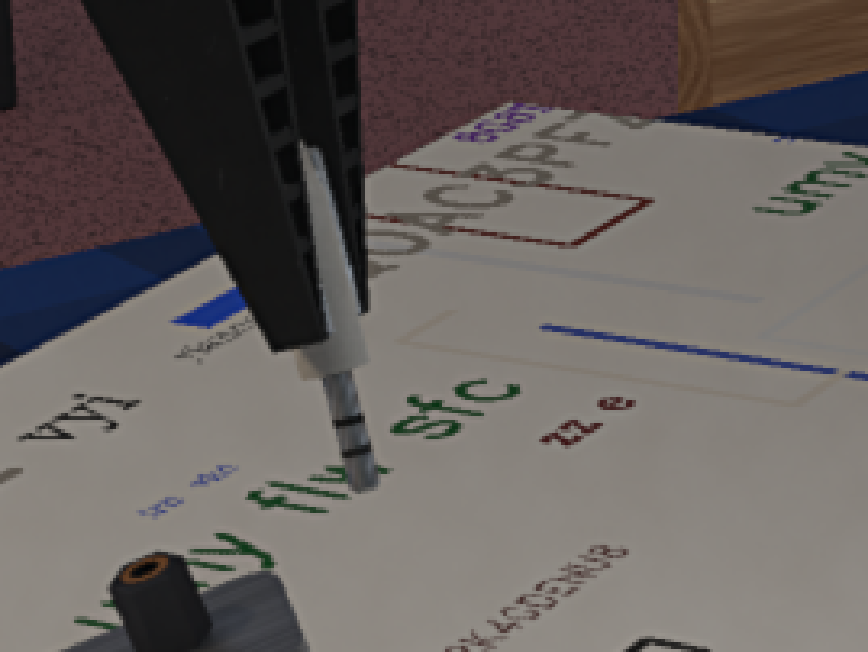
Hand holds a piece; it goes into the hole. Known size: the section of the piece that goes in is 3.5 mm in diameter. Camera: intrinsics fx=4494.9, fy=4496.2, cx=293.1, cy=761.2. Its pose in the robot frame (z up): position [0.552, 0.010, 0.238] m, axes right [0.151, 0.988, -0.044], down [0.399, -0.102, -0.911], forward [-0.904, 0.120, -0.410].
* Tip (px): (366, 490)
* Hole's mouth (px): (144, 569)
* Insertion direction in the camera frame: [0.35, 0.83, 0.43]
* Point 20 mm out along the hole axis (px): (80, 421)
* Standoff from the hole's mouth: 7.6 mm
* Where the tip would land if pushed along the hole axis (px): (390, 548)
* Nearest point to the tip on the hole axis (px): (120, 513)
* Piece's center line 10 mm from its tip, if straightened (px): (335, 412)
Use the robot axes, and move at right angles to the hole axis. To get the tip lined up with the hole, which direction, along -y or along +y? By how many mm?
25.6 mm -y
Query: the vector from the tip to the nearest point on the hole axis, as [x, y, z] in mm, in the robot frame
[-22.3, -25.6, -8.6]
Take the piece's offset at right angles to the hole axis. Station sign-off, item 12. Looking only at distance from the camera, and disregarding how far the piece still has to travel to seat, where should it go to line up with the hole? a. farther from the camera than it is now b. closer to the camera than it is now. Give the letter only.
a
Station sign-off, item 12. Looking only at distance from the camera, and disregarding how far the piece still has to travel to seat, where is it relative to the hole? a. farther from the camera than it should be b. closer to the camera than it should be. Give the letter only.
b
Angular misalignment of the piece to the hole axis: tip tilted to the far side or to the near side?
Near side
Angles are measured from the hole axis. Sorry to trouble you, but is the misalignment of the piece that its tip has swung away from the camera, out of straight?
No
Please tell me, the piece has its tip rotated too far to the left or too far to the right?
Too far to the left.
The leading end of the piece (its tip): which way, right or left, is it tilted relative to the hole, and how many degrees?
Left, 7°
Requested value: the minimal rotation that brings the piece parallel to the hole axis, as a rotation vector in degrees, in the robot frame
[8, 12, 4]
